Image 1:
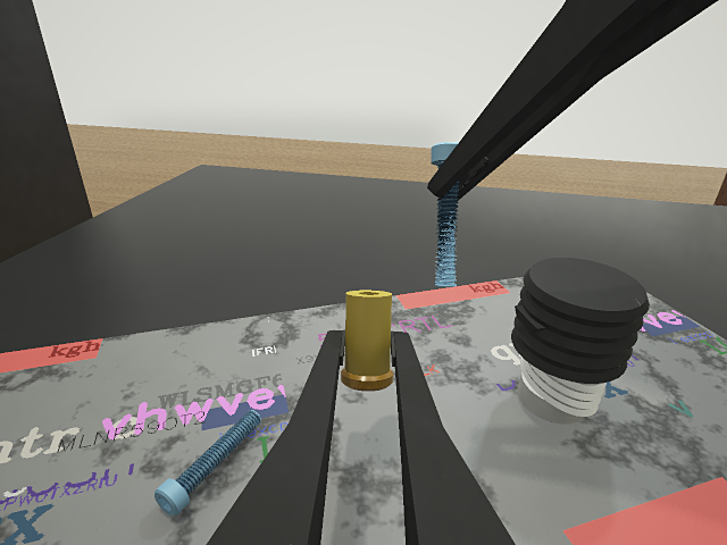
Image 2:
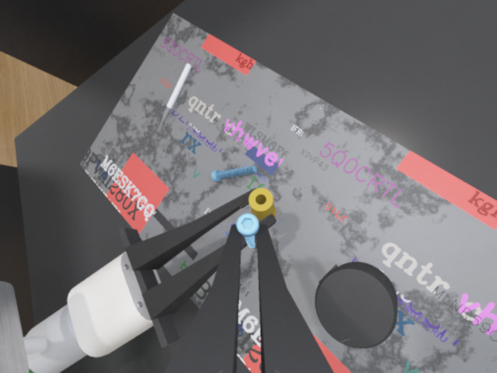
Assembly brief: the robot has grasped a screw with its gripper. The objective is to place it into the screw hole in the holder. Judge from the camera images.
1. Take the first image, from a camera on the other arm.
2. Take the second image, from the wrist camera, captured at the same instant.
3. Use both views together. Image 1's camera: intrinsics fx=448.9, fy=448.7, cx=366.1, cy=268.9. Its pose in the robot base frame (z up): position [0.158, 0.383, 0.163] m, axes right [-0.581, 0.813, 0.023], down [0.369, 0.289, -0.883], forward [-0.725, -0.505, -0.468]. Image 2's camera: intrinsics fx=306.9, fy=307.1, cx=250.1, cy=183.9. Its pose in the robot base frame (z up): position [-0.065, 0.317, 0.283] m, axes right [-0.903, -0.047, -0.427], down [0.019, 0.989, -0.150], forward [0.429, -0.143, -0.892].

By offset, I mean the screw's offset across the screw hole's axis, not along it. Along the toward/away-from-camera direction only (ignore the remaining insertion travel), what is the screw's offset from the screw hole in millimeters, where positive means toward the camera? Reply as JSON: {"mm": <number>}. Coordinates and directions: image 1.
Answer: {"mm": 18.9}

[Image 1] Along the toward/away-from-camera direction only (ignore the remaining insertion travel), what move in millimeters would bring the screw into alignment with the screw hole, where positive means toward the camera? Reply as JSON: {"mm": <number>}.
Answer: {"mm": -18.9}

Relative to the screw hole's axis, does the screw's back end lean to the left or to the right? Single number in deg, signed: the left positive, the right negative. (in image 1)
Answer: 0

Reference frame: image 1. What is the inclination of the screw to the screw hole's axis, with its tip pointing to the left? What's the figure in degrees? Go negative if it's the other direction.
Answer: 0

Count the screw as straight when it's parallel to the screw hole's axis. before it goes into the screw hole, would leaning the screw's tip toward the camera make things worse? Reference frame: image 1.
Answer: yes

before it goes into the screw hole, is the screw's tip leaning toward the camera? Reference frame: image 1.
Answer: yes
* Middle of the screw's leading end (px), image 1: (445, 286)
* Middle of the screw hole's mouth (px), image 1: (369, 293)
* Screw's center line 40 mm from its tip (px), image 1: (448, 173)
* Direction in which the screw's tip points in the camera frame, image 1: [-0.02, 1.00, 0.05]
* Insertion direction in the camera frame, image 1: [-0.02, 1.00, 0.09]
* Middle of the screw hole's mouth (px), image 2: (260, 199)
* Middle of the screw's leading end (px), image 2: (252, 242)
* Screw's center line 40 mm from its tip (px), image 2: (248, 228)
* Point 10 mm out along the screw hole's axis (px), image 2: (259, 195)
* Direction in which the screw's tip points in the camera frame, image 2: [0.07, 0.39, 0.92]
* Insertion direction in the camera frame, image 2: [0.10, 0.36, 0.93]
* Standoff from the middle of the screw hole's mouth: 6.3 mm
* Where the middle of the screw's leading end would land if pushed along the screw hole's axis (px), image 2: (253, 244)
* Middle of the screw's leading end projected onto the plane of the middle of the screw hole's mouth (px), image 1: (444, 303)
